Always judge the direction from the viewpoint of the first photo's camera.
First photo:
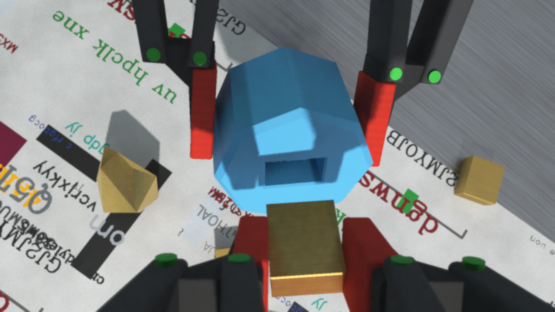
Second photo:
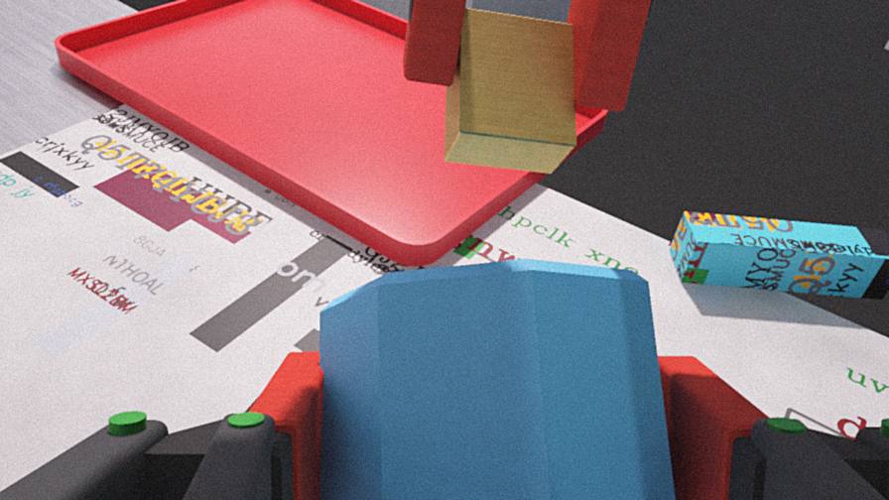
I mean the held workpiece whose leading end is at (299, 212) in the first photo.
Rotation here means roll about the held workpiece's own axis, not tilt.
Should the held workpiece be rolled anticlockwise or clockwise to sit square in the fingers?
Clockwise
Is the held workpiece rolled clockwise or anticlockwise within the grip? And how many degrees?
4° anticlockwise
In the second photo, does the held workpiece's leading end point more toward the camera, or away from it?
Toward
